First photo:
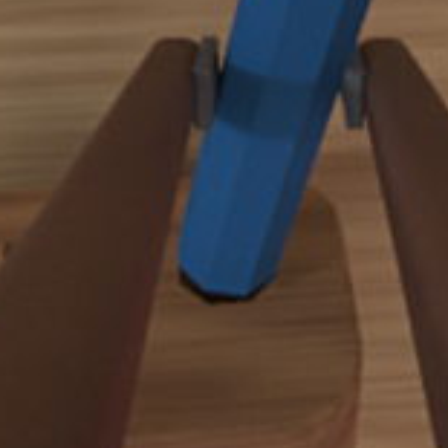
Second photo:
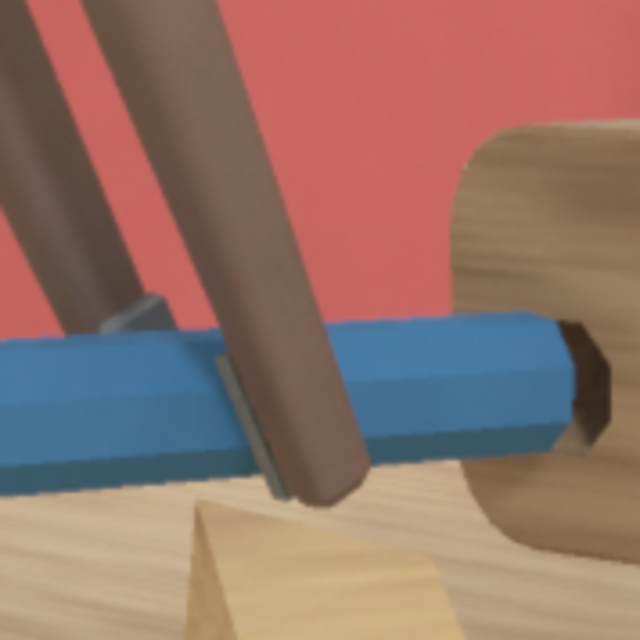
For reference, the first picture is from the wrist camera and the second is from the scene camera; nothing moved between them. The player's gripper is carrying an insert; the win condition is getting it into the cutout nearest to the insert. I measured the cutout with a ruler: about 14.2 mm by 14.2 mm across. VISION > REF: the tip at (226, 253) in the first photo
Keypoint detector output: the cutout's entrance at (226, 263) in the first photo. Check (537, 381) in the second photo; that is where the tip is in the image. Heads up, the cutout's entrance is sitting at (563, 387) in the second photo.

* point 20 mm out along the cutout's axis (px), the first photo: (221, 170)
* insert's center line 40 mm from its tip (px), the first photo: (288, 49)
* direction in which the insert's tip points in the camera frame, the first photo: [-0.21, 0.71, 0.67]
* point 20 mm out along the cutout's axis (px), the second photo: (416, 407)
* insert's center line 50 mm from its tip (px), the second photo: (73, 413)
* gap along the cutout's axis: 3.5 mm
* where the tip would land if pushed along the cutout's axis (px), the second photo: (562, 378)
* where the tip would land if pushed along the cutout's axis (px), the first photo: (227, 268)
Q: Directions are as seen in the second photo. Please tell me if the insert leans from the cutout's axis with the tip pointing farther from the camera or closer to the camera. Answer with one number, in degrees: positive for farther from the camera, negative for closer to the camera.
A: -12
